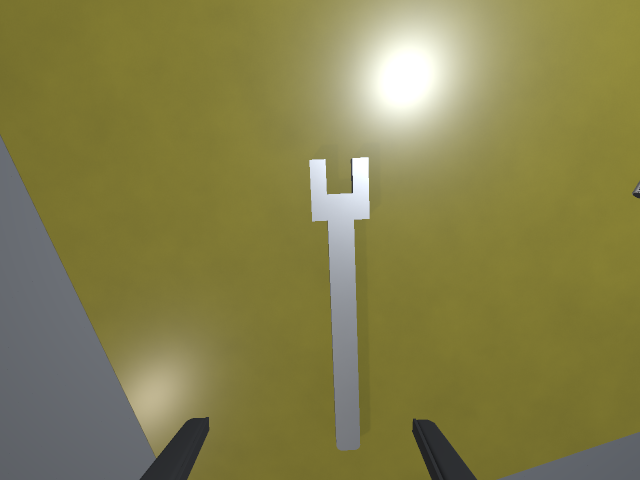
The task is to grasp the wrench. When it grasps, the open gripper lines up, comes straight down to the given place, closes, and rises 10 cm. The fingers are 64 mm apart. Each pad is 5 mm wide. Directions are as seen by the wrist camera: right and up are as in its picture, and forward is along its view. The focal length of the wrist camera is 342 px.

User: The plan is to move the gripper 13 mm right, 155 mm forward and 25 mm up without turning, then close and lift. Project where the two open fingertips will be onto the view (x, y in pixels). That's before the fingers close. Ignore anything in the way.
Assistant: [292, 282] and [375, 283]

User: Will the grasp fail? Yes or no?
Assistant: No

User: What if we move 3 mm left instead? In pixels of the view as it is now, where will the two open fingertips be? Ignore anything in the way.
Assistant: [199, 423] and [402, 424]

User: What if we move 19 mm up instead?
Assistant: [209, 361] and [412, 363]

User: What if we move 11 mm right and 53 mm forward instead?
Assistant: [269, 362] and [405, 363]
